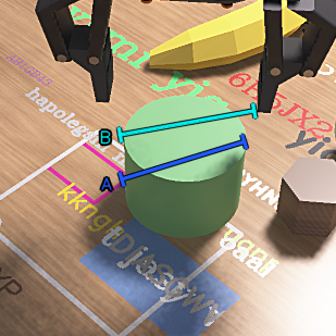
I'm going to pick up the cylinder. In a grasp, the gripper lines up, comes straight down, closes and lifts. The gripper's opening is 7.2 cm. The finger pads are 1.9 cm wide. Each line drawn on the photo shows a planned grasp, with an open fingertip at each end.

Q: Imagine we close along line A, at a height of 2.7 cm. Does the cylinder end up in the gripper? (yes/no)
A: yes
